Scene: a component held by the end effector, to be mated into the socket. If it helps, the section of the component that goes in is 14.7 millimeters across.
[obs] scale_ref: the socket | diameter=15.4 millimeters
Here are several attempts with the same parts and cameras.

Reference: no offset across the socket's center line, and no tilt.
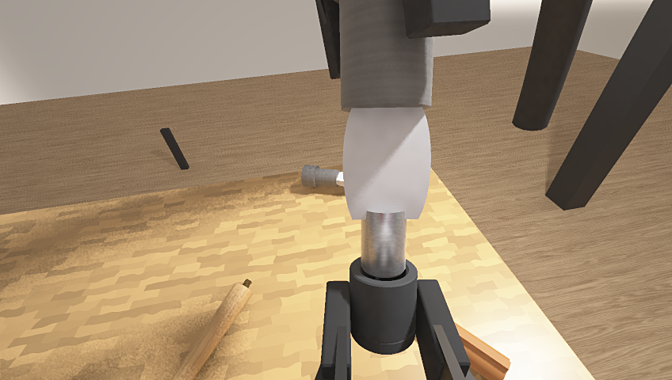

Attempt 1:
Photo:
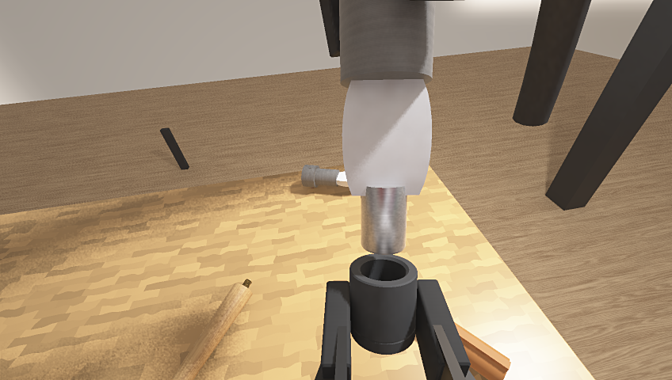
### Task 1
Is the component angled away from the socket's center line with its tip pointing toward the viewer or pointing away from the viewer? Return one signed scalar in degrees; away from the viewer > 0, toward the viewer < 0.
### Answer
0.0
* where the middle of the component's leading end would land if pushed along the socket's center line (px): [382, 267]
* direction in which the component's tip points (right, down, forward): [0.01, 0.98, 0.18]
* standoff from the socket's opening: 7.8 mm

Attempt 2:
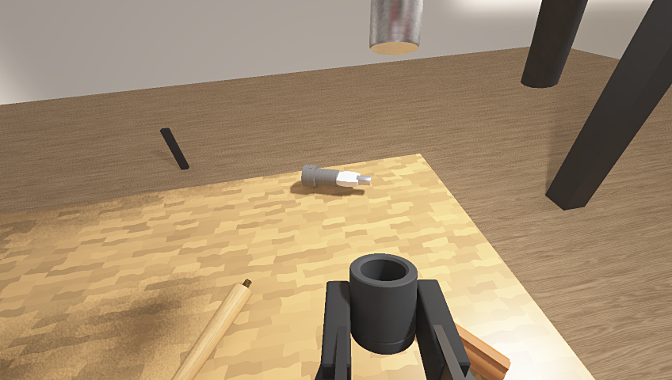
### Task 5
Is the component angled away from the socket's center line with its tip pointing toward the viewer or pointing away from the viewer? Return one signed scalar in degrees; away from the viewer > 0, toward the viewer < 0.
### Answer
3.0
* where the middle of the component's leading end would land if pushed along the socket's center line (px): [390, 265]
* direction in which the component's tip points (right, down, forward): [-0.02, 0.97, 0.23]
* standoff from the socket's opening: 68.8 mm
